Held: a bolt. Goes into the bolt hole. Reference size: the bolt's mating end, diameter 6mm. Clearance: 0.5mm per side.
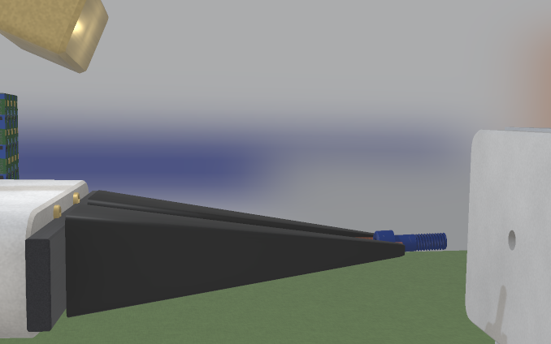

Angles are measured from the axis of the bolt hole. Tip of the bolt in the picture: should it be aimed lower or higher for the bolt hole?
lower

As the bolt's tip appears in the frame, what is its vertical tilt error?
Tip tilted up

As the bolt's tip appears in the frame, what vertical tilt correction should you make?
Tip tilted down
